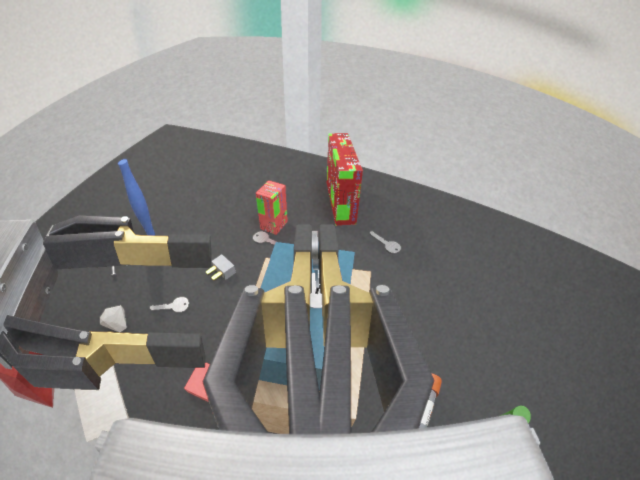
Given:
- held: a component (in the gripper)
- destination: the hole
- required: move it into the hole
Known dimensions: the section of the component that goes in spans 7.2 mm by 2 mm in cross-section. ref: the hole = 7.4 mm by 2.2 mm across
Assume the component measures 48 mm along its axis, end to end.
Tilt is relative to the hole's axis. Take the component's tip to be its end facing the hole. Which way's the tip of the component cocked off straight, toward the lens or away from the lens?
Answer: Away

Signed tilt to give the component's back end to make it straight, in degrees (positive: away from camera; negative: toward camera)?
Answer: +10°

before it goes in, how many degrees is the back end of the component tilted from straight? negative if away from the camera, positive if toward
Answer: +10°

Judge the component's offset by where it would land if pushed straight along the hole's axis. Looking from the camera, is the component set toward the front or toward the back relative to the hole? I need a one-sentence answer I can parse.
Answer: It is set toward the front.

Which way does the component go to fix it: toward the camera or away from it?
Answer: Away from the camera, 2.8 mm.

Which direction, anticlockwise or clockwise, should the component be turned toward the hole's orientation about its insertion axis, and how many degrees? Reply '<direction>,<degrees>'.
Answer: clockwise,10

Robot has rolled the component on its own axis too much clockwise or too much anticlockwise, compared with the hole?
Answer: anticlockwise

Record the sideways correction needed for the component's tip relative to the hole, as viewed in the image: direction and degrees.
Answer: Left, 2°

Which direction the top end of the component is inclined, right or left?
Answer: It is inclined to the left.
